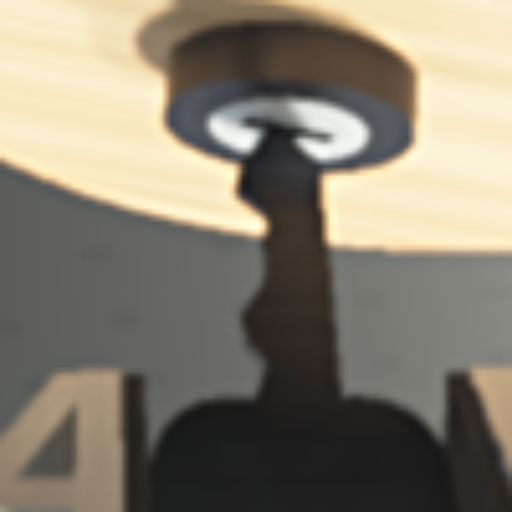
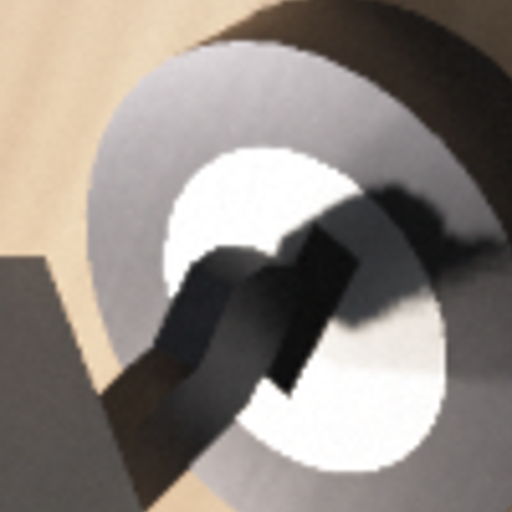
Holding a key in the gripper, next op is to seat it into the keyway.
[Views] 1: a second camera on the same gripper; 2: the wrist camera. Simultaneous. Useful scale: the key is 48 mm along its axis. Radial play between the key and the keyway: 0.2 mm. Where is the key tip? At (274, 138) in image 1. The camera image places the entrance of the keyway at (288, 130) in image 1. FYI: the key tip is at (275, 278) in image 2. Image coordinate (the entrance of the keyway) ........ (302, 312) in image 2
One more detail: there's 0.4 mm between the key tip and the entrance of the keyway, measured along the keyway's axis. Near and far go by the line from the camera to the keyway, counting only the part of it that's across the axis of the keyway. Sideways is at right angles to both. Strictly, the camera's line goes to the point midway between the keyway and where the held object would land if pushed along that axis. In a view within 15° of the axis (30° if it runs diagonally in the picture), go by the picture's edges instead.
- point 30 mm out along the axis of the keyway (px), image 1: (266, 479)
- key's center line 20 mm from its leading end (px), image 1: (289, 353)
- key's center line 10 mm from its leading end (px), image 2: (138, 417)
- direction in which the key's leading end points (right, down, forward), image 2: [0.61, -0.56, 0.56]
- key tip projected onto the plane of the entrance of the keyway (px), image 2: (282, 274)
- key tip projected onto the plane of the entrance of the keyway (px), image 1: (274, 133)
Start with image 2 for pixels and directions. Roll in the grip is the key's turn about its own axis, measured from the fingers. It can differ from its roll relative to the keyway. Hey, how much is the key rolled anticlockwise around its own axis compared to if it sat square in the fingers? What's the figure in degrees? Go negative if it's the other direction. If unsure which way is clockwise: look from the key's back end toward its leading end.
0.0
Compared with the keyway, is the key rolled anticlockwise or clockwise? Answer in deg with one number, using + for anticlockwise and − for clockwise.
+13.6
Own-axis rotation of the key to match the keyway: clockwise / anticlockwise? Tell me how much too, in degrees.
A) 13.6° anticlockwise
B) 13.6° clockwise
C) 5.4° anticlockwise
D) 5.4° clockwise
B
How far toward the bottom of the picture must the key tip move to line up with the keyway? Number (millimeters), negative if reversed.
+2
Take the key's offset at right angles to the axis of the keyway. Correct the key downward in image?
Yes
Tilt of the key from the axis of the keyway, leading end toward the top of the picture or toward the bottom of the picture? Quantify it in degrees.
up, 10.2°
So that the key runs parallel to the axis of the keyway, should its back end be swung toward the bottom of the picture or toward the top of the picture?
up
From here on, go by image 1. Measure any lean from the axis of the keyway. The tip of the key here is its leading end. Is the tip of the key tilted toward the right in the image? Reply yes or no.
no
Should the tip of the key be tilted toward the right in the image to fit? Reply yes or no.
yes
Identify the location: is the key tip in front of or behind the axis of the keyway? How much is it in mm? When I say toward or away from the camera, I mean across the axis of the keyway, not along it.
behind, 1 mm
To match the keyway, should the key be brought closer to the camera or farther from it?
Closer
